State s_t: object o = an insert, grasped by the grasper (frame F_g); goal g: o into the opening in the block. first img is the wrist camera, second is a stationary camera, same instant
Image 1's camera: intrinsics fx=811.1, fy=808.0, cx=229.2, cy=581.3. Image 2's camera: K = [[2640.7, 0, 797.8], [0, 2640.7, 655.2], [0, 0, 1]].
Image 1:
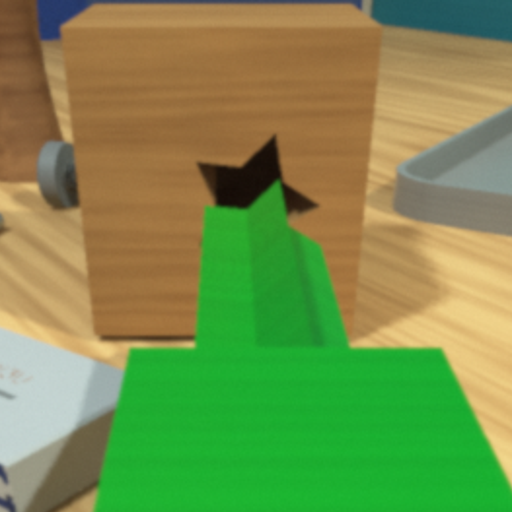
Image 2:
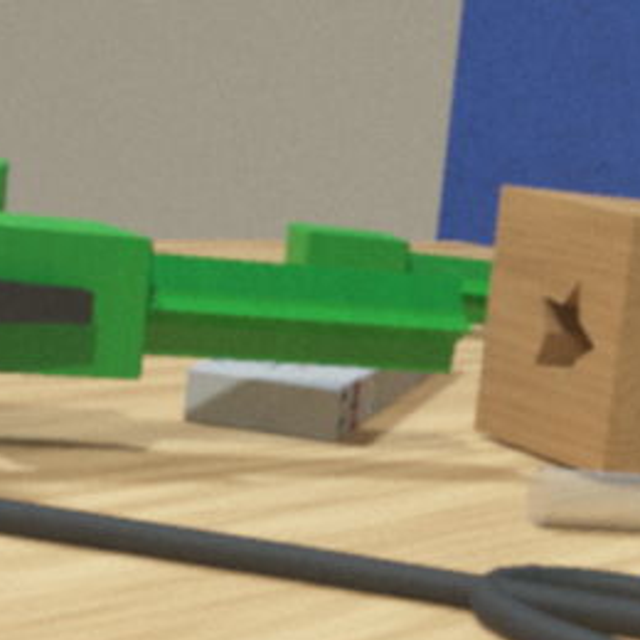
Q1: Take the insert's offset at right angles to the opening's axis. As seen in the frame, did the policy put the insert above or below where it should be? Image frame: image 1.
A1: Above
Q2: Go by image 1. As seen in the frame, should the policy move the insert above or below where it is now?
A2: Below
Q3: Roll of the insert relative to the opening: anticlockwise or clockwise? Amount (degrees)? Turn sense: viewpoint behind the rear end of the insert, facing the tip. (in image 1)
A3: 0°
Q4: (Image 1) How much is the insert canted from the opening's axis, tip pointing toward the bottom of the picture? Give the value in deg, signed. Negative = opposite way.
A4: 0
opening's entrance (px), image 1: (252, 206)
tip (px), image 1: (257, 245)
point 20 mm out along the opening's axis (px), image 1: (254, 236)
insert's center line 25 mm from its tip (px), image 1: (262, 298)
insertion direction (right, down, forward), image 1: [0.00, -0.64, 0.77]
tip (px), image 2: (448, 323)
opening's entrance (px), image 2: (563, 337)
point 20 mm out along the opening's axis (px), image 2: (485, 331)
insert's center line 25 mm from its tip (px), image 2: (344, 316)
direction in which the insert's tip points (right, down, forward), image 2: [0.80, -0.01, 0.60]
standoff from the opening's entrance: 29.5 mm
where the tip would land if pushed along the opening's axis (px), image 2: (564, 331)
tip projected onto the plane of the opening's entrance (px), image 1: (253, 199)
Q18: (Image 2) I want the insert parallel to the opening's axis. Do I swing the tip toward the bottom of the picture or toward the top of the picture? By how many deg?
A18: 0°
